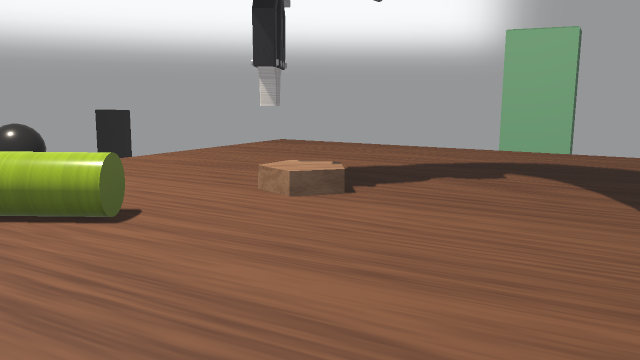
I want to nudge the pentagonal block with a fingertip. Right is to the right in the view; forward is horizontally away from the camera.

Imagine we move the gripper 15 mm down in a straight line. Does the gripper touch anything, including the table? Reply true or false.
false
